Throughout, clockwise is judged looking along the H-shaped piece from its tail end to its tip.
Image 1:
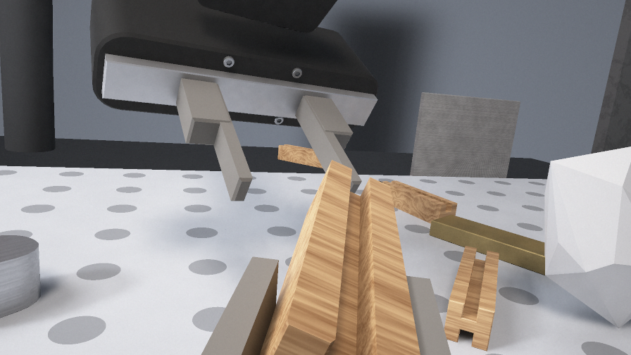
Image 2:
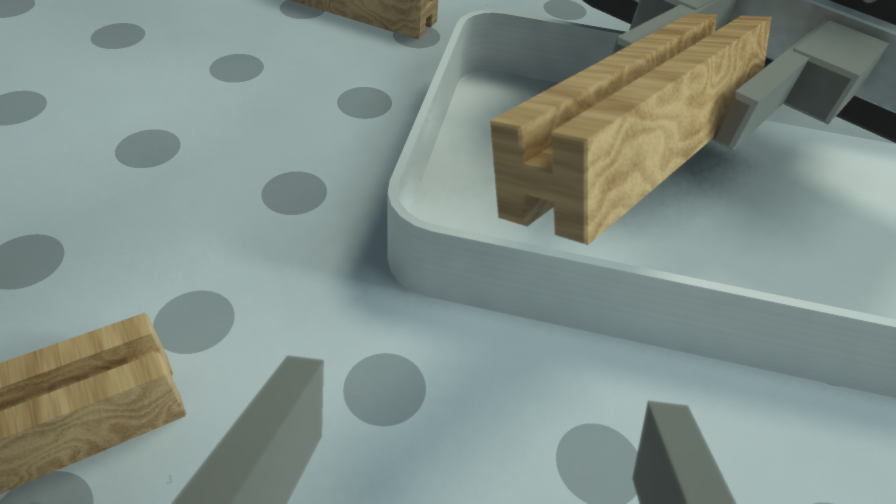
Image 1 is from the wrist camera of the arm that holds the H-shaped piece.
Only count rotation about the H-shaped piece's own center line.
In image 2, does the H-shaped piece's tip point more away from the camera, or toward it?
Toward
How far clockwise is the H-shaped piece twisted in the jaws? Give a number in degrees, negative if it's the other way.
19
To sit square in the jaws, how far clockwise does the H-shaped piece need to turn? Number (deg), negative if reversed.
-19
